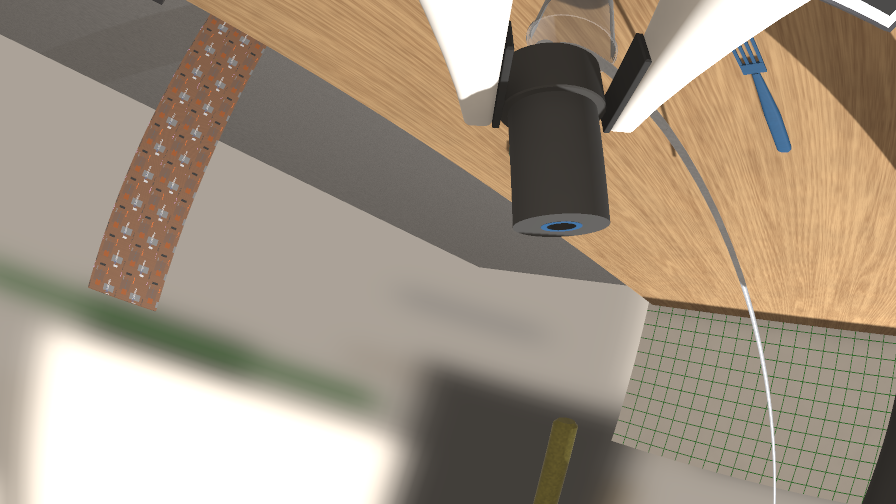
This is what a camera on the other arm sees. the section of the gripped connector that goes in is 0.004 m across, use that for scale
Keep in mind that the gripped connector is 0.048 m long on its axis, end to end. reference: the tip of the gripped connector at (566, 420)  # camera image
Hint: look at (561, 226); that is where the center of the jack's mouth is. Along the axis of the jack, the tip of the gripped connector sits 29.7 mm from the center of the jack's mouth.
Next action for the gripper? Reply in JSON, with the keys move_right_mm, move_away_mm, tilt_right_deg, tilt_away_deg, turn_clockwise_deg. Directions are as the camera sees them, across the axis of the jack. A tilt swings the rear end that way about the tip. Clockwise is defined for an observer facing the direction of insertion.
{"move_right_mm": -0.2, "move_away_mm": -3.6, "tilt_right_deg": 11, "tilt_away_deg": -8, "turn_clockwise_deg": 0}
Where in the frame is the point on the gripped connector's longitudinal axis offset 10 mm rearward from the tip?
(552, 476)
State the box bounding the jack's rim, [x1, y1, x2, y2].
[546, 222, 576, 229]
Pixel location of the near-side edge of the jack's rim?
(561, 222)
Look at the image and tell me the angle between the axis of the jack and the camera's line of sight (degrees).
77°
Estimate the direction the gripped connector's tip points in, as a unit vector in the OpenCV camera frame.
[0.15, -0.99, 0.00]
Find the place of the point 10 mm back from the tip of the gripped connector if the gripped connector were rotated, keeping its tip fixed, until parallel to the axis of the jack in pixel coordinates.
(564, 480)
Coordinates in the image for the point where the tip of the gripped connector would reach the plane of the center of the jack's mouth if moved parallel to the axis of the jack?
(562, 231)
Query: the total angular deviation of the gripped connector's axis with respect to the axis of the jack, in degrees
14°
